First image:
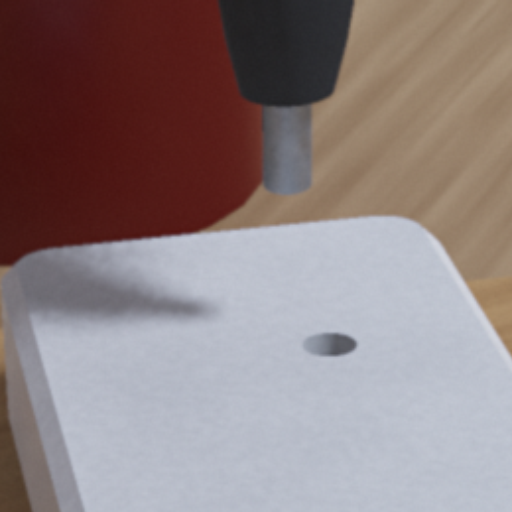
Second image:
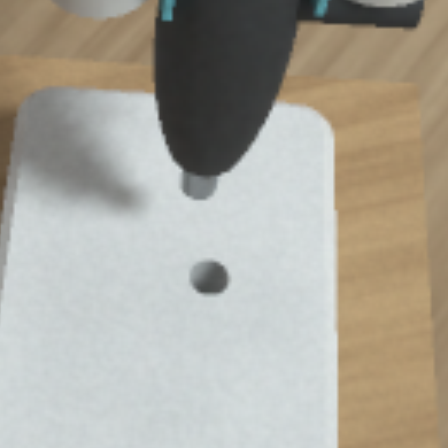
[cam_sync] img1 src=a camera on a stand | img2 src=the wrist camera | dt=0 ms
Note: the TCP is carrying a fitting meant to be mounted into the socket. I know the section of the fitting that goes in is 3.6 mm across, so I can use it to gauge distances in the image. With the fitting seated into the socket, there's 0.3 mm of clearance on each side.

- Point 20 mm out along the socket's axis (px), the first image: [330, 87]
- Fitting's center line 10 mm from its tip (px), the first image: [286, 54]
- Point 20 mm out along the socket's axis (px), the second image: [229, 179]
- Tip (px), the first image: [287, 185]
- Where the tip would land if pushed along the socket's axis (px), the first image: [288, 322]
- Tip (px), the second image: [198, 185]
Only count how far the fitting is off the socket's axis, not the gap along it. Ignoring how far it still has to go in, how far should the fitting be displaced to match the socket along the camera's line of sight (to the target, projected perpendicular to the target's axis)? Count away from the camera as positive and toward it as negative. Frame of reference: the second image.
-4 mm
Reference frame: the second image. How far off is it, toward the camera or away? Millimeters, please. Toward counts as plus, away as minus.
-4 mm
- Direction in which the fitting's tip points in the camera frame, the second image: [0.08, 0.52, 0.85]
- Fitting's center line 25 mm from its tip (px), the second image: [224, 29]
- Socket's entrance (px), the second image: [209, 277]
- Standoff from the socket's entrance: 11 mm
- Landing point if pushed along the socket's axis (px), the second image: [189, 237]
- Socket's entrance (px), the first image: [329, 344]
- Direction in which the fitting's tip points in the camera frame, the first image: [0.06, 0.86, 0.51]
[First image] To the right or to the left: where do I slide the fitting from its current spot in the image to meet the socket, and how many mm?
To the right, 3 mm
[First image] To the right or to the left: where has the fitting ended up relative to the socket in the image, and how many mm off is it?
To the left, 3 mm
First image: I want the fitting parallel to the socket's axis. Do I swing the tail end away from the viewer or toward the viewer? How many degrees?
0°
